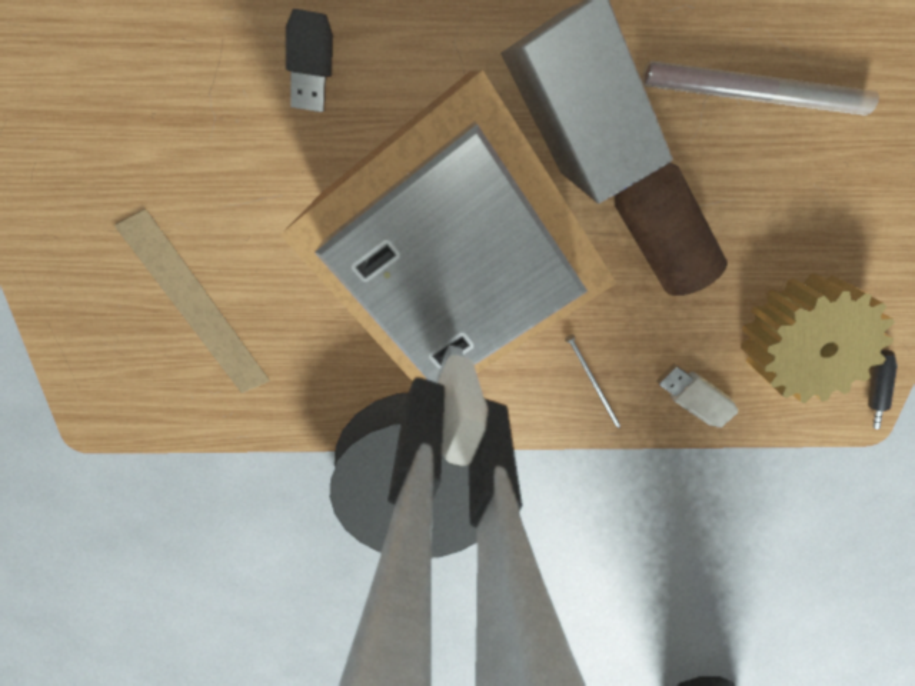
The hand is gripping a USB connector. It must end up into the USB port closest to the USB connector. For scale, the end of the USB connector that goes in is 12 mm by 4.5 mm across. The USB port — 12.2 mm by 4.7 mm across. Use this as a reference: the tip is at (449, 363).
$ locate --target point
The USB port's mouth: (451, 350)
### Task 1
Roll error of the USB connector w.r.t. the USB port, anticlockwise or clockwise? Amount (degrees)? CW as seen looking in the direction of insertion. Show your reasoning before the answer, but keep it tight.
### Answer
Across its tip, its midline runs from (442, 361) to (456, 365)
Matched to the USB port, that would run from (445, 358) to (453, 368)
So it's rolled about 33° anticlockwise
So: 33° anticlockwise
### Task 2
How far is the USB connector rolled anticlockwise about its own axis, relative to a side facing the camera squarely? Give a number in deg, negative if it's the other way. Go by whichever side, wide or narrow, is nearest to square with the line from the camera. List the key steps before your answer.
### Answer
Across its tip, its midline runs from (442, 361) to (456, 365)
Square to the camera, that would run from (442, 364) to (456, 362)
So it's rolled about 30° clockwise
So: -30
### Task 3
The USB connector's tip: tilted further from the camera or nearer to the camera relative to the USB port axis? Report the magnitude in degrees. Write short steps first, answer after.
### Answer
If it were straight, the USB connector would be seen about 29° from end-on
It's seen about 26° from end-on
Its back end leans 29 - 26 = 3° nearer to the camera, so its tip points further from the camera
So: 3° further
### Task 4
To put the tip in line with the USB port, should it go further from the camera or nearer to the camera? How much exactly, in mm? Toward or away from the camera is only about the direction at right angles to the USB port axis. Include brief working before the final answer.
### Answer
Tip at (449, 363), USB port at (451, 350)
Gap along the axis ≈ 3.0 mm
Pushed straight in, it lands at (449, 358)
Its miss has a component of 8.0 px further from the camera
Scale that way ≈ 2.78 px/mm
Offset = 8.0 / 2.78 = 2.9 mm
So: 2.9 mm nearer
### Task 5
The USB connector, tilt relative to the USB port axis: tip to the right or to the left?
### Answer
left
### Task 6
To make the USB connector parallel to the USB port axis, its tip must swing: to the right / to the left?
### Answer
right
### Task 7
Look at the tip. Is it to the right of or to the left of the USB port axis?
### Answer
left
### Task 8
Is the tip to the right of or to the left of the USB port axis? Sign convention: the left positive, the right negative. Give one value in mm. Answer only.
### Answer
0.7
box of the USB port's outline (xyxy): [431, 335, 471, 366]
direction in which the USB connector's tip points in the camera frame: [-0.10, -0.40, 0.91]
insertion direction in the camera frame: [-0.03, -0.46, 0.89]
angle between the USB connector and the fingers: 6°
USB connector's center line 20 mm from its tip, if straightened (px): (450, 397)
